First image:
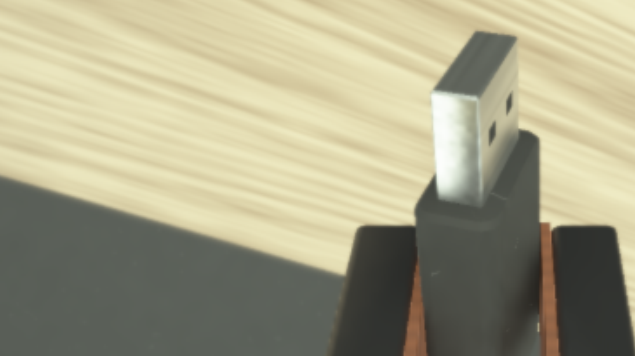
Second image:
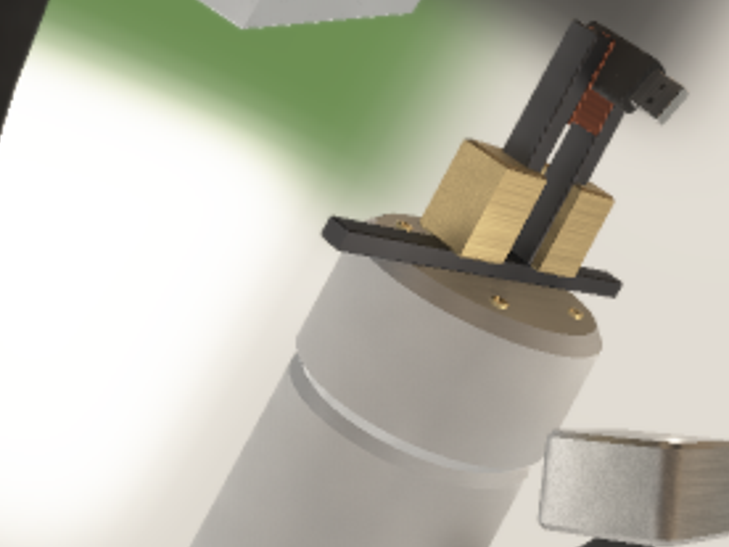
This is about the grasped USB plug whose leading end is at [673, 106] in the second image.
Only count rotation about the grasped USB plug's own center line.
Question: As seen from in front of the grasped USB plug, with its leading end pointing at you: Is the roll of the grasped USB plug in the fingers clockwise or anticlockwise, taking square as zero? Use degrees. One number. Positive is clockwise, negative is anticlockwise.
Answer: 17
